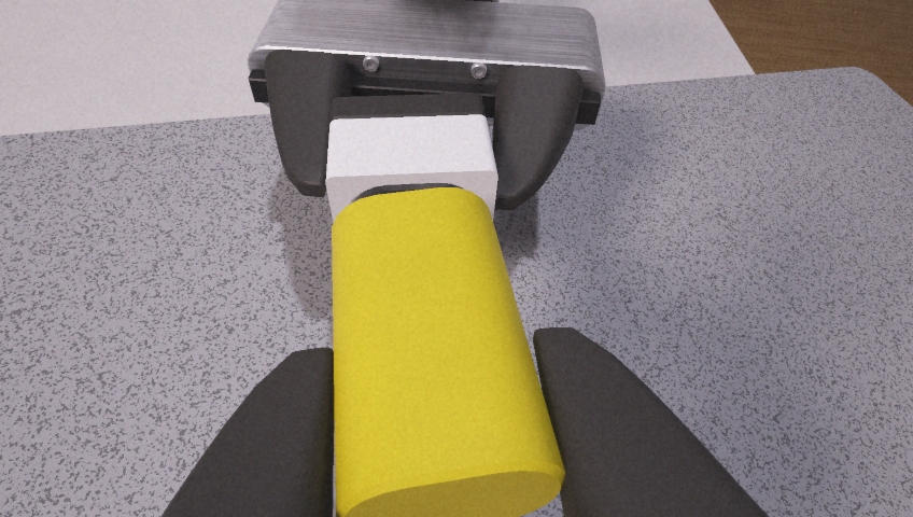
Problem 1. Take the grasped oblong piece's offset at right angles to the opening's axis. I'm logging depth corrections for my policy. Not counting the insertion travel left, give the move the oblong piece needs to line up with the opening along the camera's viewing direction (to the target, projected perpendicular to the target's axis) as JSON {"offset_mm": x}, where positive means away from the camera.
{"offset_mm": 21.6}
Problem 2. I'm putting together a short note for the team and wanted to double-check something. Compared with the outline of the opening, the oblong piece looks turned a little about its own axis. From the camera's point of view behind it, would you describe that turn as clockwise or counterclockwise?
Counterclockwise
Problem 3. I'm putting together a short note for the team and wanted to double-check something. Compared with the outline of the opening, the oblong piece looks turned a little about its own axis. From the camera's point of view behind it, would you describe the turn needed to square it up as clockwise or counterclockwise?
Clockwise
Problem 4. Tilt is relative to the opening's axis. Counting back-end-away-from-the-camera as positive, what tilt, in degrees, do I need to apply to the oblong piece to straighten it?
4 degrees
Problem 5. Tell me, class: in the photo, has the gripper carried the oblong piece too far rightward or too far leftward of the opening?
It has carried it too far leftward.
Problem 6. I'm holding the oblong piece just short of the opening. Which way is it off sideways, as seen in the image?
Left.
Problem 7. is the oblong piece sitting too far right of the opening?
no
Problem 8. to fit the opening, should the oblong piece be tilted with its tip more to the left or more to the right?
right
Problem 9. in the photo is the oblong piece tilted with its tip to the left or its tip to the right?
left
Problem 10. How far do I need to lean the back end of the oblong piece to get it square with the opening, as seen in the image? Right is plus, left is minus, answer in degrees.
-4°
